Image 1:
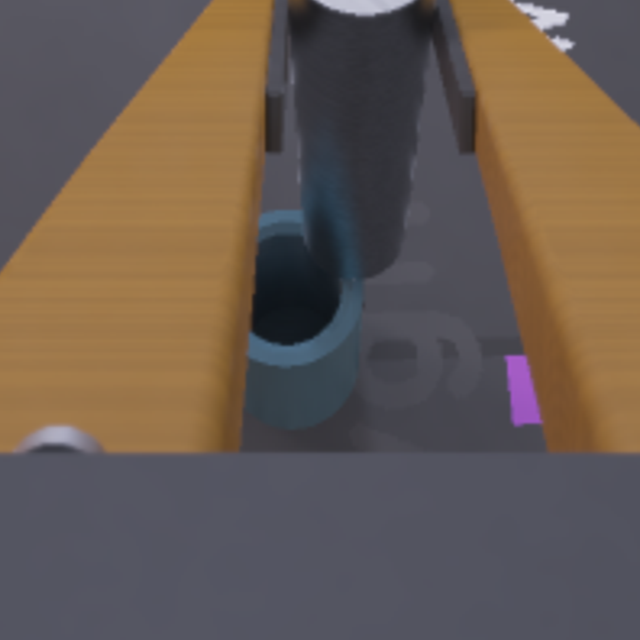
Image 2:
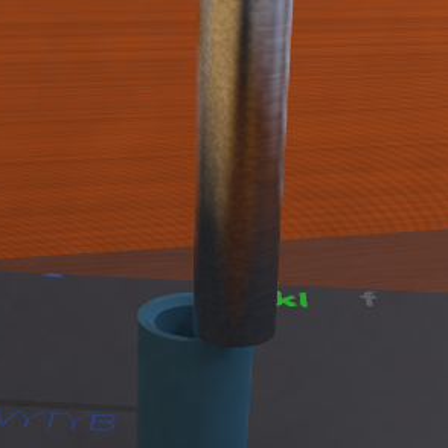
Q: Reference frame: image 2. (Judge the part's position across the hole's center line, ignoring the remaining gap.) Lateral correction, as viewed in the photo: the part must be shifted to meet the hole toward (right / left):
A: Left

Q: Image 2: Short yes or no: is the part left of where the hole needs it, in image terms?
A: No

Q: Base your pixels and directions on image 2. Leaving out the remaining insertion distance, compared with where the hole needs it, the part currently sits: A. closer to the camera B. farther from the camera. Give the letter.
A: A
